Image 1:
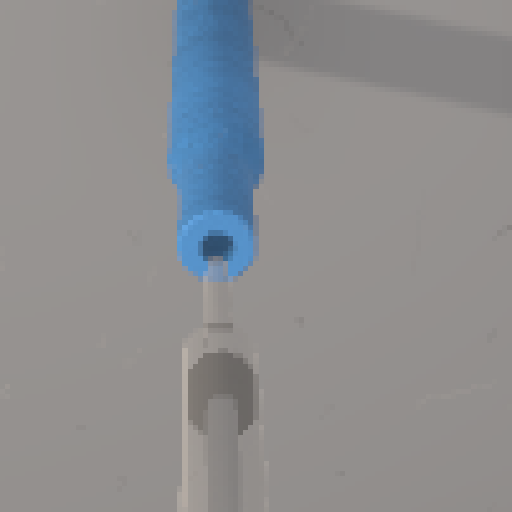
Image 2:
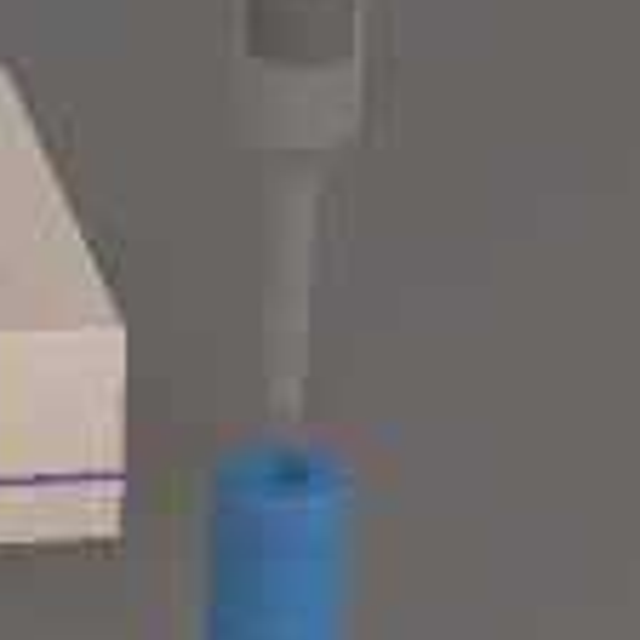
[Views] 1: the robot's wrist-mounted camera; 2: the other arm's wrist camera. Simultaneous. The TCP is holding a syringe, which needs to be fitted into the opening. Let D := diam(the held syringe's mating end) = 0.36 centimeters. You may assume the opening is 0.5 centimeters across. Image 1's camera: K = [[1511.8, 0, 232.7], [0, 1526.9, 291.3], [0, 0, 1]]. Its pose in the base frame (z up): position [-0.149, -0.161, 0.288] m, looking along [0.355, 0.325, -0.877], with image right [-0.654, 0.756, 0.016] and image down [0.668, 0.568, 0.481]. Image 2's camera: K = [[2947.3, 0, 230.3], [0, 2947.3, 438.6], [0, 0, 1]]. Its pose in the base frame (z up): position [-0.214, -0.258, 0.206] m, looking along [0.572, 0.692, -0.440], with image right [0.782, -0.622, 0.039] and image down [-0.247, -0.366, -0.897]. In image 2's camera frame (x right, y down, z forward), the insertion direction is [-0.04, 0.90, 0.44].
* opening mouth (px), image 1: (217, 248)
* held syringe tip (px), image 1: (217, 265)
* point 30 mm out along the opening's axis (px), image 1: (219, 361)
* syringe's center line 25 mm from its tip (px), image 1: (220, 363)
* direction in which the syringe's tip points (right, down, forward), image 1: [-0.02, -0.48, 0.88]
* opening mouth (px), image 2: (280, 471)
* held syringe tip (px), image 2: (283, 403)
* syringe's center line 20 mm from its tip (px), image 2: (294, 165)
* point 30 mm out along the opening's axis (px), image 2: (299, 116)
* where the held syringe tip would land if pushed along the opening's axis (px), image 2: (279, 474)
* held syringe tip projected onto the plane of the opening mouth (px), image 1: (217, 243)
